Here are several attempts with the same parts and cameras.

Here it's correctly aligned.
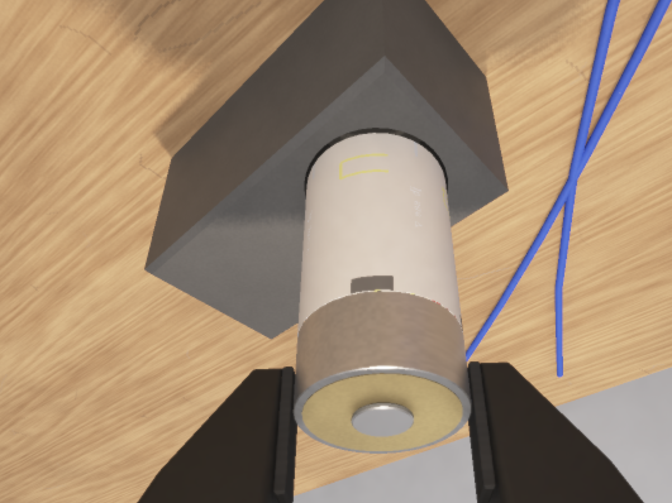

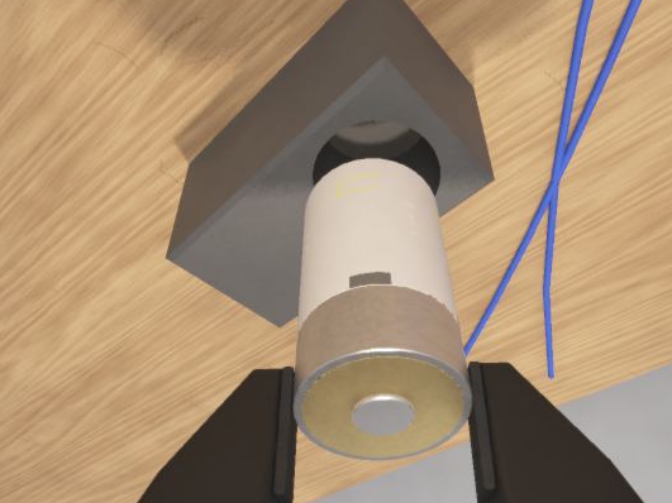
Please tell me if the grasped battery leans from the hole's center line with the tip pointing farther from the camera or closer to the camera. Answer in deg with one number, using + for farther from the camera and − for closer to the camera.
5
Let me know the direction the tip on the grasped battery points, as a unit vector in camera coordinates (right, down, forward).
[-0.04, -0.76, 0.65]

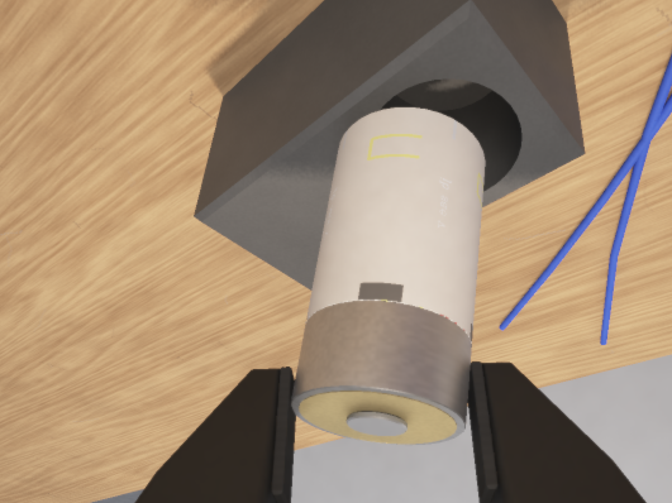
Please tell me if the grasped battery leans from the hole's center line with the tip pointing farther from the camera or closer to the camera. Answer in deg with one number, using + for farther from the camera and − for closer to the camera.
-5
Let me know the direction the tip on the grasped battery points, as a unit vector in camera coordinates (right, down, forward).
[0.12, -0.92, 0.37]

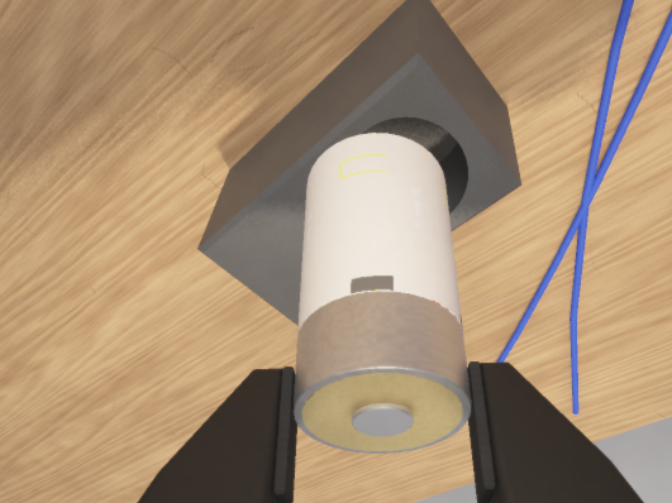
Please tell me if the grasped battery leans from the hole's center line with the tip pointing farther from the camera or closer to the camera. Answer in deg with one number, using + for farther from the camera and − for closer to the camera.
-9
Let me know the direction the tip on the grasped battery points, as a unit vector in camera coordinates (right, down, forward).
[-0.02, -0.85, 0.53]

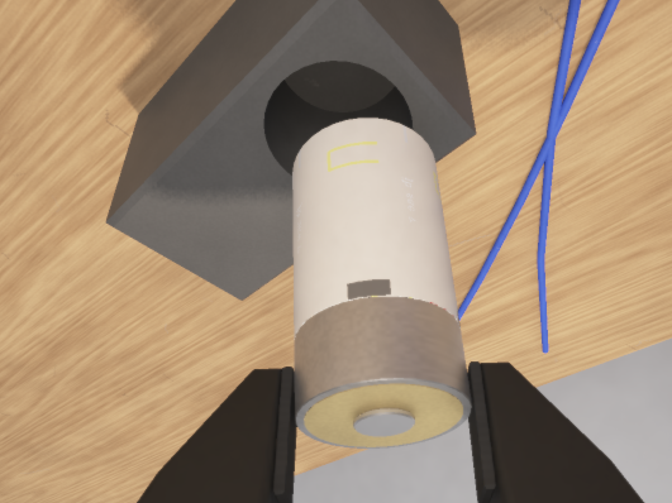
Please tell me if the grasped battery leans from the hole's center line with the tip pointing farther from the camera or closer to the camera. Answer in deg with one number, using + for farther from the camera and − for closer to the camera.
-6
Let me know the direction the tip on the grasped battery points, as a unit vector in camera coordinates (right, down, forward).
[-0.07, -0.90, 0.44]

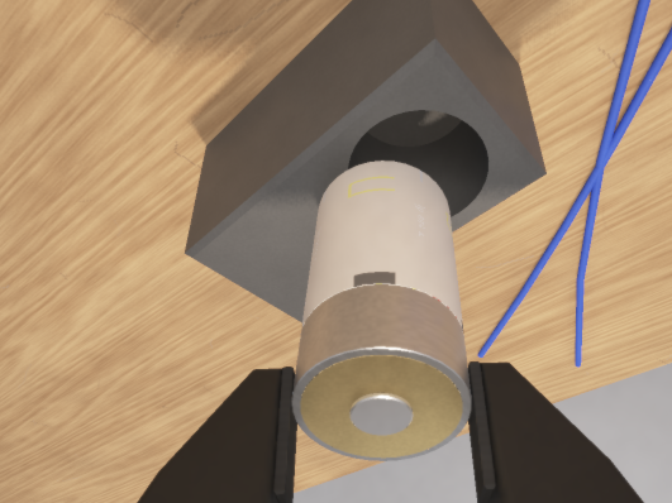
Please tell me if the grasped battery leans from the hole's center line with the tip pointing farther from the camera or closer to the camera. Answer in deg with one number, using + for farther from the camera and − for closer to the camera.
10
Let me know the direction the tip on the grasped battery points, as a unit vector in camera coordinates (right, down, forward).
[0.01, -0.75, 0.66]

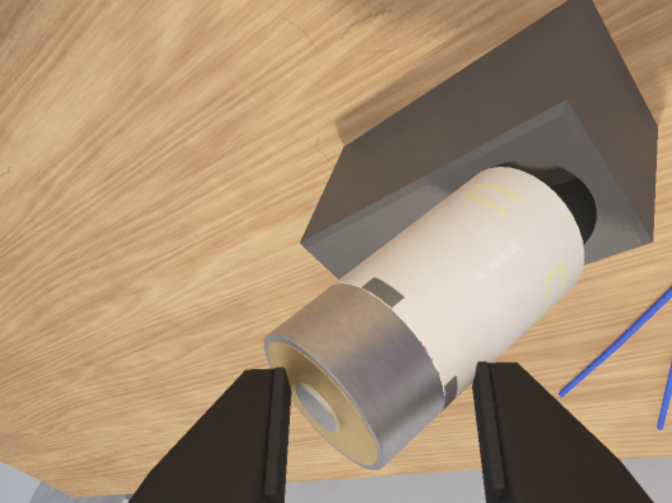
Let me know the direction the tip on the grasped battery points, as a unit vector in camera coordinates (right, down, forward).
[0.70, -0.61, 0.36]
